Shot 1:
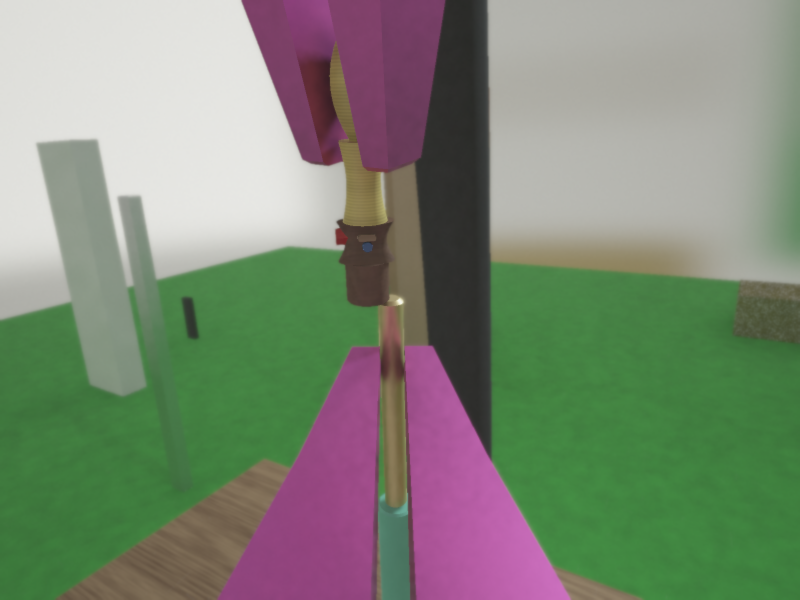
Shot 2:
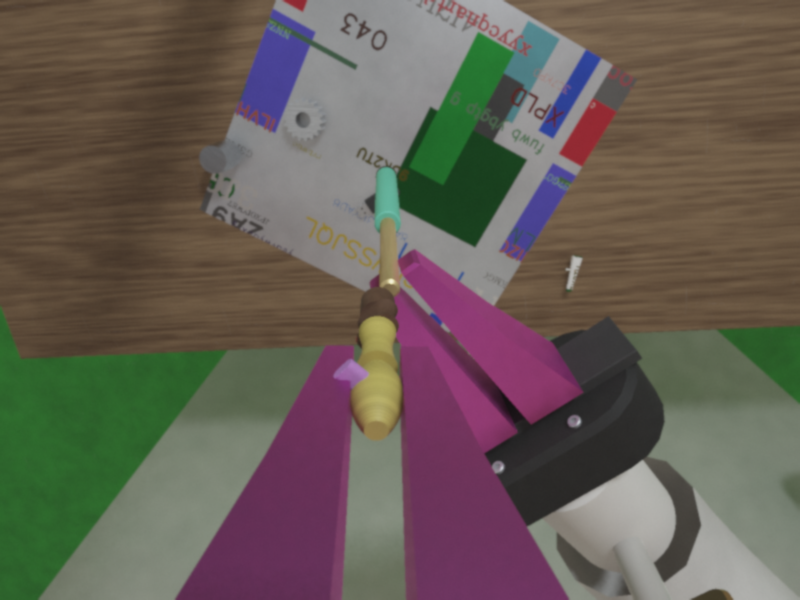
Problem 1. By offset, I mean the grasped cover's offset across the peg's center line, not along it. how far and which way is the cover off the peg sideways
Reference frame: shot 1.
5.3 mm left
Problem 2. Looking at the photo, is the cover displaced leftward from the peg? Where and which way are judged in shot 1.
Yes
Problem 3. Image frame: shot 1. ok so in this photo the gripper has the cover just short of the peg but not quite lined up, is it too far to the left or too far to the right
too far to the left
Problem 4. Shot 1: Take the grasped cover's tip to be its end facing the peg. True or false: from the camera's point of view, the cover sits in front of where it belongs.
True
